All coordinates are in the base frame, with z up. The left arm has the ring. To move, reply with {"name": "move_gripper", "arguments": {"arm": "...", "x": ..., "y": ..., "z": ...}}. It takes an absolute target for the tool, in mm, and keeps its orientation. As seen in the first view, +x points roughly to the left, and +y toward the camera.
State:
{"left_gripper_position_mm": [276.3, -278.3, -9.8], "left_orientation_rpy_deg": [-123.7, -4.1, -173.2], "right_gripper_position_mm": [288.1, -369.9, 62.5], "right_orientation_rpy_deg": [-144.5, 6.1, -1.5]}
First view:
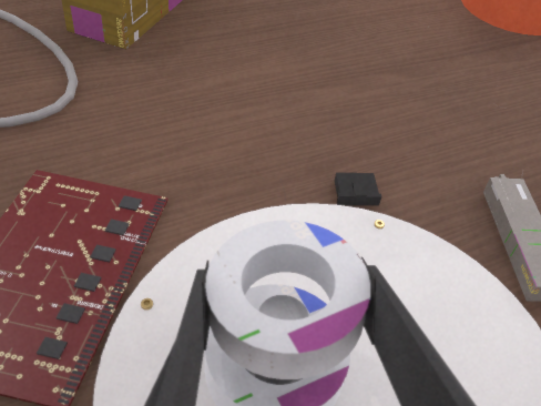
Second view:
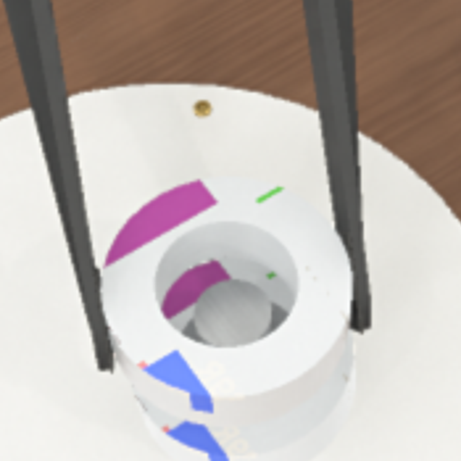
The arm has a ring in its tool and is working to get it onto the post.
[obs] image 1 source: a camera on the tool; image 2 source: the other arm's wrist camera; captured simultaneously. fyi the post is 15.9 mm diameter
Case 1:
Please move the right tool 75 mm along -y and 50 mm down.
{"name": "move_gripper", "arguments": {"arm": "right", "x": 288.1, "y": -444.9, "z": 12.5}}
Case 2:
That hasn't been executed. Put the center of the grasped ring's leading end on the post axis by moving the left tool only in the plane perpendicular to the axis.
{"name": "move_gripper", "arguments": {"arm": "left", "x": 276.9, "y": -276.3, "z": -9.8}}
